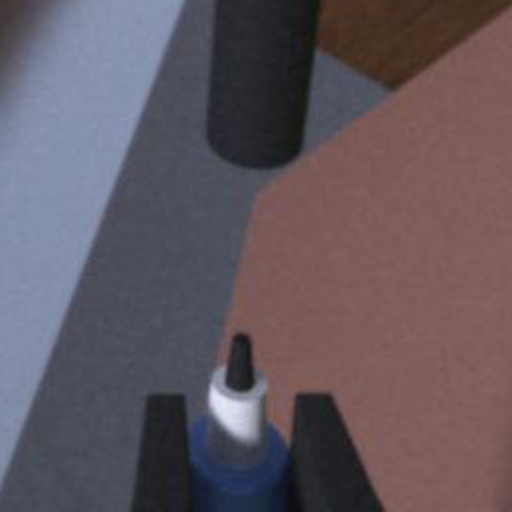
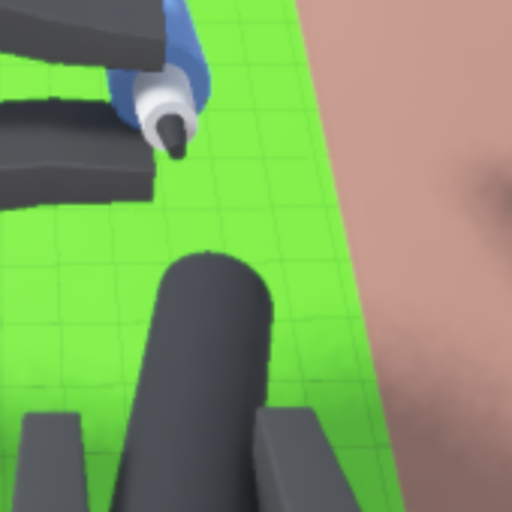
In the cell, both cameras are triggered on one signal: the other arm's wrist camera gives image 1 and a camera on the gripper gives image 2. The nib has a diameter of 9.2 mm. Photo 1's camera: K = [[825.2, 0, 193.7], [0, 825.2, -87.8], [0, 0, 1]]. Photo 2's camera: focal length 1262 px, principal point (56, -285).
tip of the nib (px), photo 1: (242, 338)
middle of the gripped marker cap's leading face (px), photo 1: (254, 138)
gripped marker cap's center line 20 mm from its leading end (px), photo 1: (266, 16)
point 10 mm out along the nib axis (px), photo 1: (245, 274)
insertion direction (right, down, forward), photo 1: [-0.05, 0.99, 0.12]
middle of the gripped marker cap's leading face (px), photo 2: (215, 301)
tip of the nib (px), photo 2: (177, 153)
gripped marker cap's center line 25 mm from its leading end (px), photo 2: (190, 463)
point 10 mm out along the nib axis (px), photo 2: (188, 195)
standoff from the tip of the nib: 30.7 mm
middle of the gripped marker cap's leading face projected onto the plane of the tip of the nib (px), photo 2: (176, 153)
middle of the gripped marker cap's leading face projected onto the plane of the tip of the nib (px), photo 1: (242, 338)
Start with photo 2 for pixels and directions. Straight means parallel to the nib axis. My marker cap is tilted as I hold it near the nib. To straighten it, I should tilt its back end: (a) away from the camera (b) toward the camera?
a
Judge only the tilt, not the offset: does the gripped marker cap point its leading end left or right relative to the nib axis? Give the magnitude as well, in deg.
right, 15 degrees
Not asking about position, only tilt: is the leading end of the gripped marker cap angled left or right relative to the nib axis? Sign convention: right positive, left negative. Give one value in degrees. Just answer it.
15
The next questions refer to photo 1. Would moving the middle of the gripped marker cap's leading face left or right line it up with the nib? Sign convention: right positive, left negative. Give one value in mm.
0.0
